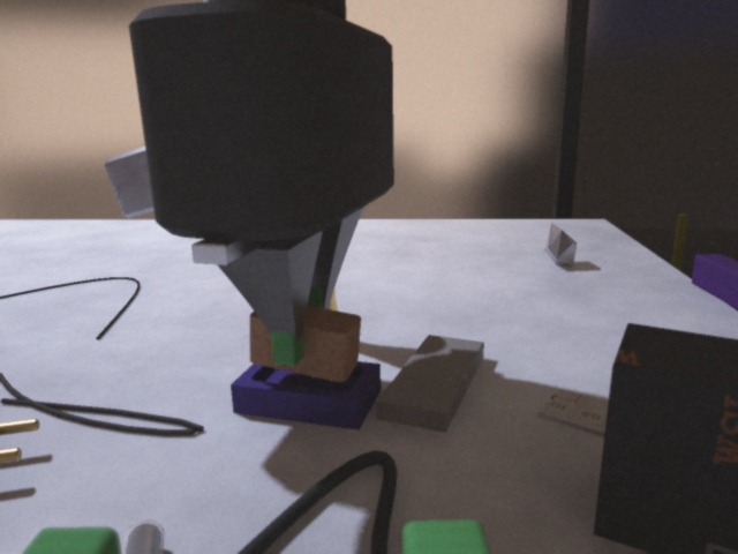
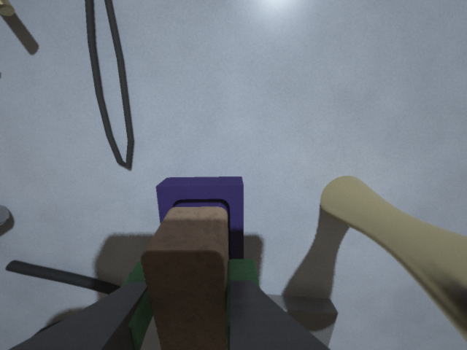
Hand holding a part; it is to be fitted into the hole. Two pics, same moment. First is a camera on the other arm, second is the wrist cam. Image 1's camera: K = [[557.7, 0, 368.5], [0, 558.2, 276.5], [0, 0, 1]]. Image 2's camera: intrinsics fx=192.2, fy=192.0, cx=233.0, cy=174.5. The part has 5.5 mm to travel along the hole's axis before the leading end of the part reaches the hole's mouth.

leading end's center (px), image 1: [304, 361]
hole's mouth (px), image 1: [307, 373]
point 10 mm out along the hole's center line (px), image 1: [306, 352]
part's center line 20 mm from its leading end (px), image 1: [306, 318]
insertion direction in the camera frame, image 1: [0.02, 0.96, 0.29]
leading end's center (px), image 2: [201, 255]
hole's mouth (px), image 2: [203, 249]
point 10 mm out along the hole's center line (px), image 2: [199, 266]
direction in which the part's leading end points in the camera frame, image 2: [0.01, -0.35, 0.94]
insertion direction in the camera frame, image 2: [-0.01, -0.25, 0.97]
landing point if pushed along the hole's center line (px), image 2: [203, 246]
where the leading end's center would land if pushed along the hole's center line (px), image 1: [305, 373]
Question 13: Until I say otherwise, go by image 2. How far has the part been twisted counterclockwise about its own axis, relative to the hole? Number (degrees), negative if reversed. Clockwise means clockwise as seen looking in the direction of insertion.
0
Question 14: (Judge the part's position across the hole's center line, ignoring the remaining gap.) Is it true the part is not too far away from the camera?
Yes
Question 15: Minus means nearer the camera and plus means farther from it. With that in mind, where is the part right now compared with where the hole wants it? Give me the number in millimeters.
-1.2 mm
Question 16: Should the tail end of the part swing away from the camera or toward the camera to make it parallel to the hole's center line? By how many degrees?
toward, 6°
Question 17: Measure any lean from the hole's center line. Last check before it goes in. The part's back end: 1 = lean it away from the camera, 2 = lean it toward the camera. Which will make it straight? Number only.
2
